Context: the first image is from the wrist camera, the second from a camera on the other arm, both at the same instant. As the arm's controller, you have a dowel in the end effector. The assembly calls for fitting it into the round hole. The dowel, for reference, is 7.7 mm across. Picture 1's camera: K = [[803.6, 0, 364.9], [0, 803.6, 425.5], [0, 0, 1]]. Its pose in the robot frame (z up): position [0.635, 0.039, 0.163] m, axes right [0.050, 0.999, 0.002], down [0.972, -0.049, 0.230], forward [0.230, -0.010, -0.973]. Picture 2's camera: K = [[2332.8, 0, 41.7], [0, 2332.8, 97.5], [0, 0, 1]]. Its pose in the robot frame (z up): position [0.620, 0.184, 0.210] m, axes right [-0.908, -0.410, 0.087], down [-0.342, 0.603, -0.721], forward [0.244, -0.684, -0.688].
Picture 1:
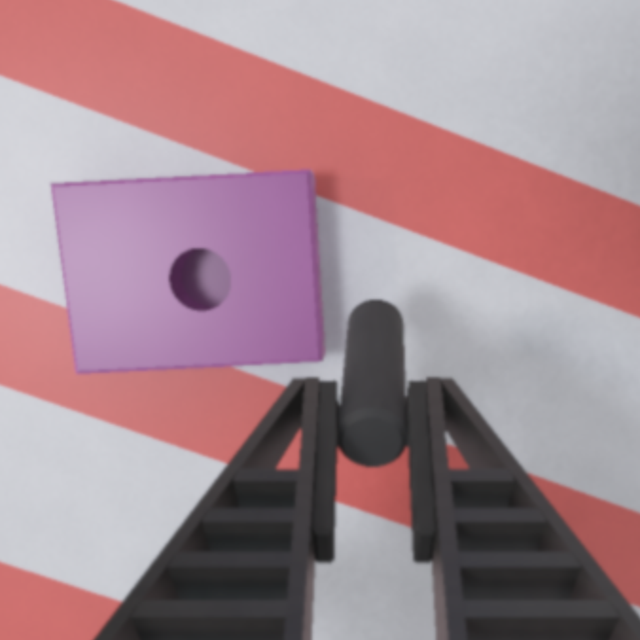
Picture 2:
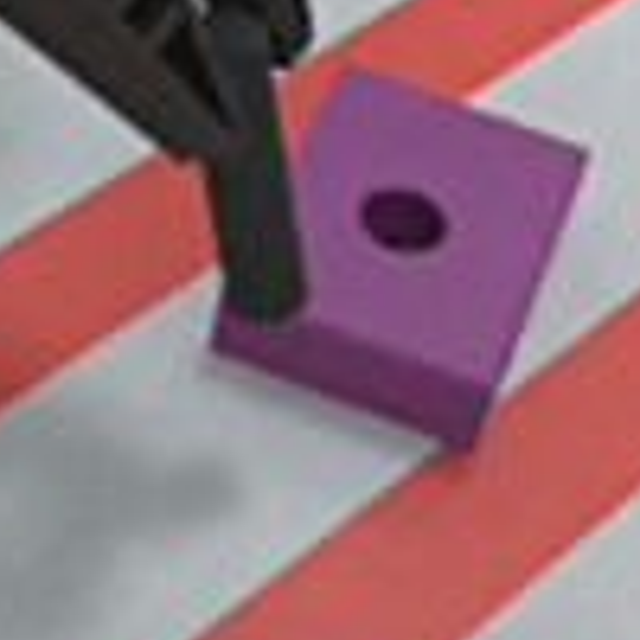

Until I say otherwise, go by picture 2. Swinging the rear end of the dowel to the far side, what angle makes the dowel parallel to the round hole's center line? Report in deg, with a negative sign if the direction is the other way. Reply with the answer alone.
-5

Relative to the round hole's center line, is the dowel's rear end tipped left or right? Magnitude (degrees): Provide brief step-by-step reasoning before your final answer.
Tip at (269,303)
30 mm back along its center line: (219,30)
If it were straight, that would be at (324,64)
The difference has a component of 111.9 px left
At about 11.96 px/mm, that's 111.9 / 11.96 = 9.4 mm
Its rear end leans asin(9.4 / 30) = 18° that way, so its tip points right
Answer: 18° left

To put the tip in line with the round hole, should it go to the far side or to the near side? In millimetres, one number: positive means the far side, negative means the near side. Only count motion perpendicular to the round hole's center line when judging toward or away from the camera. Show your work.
Tip at (269,303), round hole at (403,220)
Gap along the axis ≈ 9.3 mm
Pushed straight in, it lands at (254,368)
Its miss has a component of 181.4 px to the near side
Scale that way ≈ 7.45 px/mm
Offset = 181.4 / 7.45 = 24.3 mm
Answer: 24.3

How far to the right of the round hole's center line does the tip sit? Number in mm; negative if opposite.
-10.4
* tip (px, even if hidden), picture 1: (375,322)
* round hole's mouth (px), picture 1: (200,279)
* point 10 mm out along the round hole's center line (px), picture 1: (185,283)
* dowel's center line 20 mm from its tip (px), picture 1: (373,394)
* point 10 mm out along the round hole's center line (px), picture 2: (422,150)
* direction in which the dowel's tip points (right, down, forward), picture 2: [0.19, 0.82, 0.54]
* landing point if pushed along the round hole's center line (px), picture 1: (374,316)

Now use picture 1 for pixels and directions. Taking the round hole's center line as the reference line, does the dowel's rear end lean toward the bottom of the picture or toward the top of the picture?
down

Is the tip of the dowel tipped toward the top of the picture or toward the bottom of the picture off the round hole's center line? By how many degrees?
19° up
